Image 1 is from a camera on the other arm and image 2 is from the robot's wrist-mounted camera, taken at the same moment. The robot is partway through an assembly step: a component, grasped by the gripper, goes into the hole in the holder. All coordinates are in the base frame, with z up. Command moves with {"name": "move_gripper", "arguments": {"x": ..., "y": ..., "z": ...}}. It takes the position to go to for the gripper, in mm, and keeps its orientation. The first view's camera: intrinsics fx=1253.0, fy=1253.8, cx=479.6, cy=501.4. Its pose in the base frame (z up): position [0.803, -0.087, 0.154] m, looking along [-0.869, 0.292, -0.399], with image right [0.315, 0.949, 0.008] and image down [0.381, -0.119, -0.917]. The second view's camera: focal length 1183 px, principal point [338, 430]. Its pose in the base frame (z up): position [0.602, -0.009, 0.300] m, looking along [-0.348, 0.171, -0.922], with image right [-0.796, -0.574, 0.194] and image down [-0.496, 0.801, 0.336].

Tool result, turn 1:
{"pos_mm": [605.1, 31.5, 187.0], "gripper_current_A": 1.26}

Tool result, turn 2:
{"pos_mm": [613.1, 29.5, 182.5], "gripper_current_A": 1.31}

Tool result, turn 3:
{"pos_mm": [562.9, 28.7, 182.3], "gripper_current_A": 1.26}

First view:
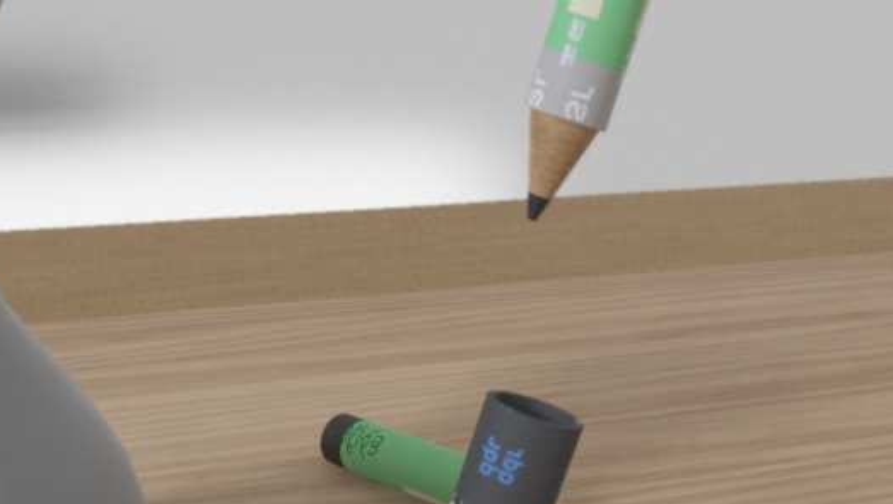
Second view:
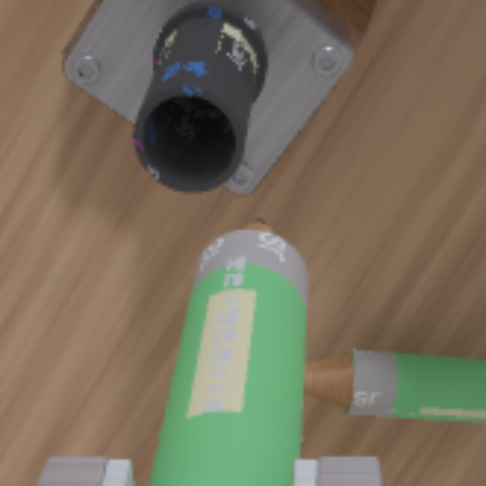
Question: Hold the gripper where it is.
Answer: {"name": "move_gripper", "arguments": {"x": 562.9, "y": 28.7, "z": 182.3}}

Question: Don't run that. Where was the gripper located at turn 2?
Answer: [613.1, 29.5, 182.5]

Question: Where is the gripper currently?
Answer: [562.9, 28.7, 182.3]
